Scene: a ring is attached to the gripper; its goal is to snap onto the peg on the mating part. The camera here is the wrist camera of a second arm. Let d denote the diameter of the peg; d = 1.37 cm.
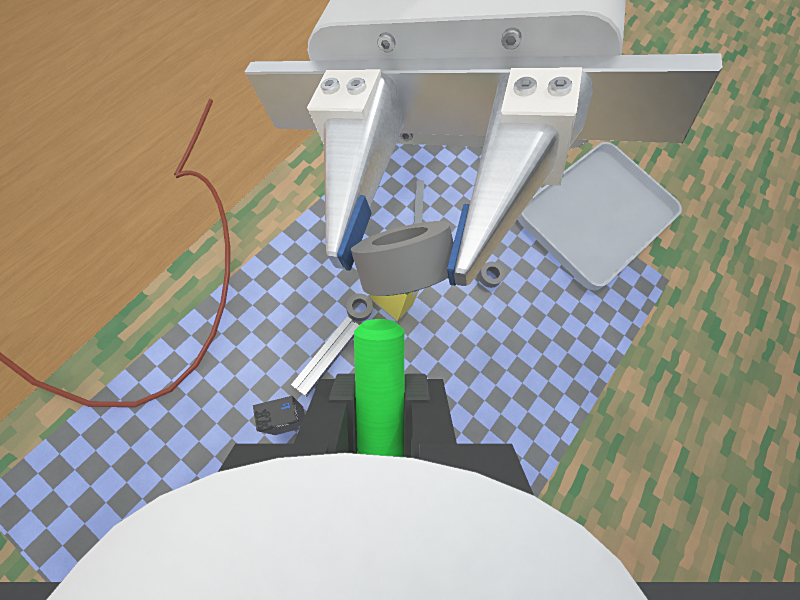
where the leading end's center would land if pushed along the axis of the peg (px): x=409, y=326
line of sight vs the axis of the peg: 72°

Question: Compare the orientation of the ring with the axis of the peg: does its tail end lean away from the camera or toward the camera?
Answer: toward

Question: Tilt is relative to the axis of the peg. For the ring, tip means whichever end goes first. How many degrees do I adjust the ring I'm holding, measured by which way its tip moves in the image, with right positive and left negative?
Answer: -14°

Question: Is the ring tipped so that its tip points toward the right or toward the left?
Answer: Its tip points toward the right.
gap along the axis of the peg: 13.5 mm
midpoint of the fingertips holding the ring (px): x=395, y=270
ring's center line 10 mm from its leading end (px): x=400, y=239
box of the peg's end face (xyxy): [360, 319, 397, 330]
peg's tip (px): x=379, y=324

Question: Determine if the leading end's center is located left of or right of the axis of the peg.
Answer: right

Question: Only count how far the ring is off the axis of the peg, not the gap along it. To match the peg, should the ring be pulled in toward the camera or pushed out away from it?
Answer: Pushed out
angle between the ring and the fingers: 53°
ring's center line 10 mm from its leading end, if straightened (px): x=410, y=237
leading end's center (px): x=410, y=276
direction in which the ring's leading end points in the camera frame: [0.24, 0.91, 0.33]
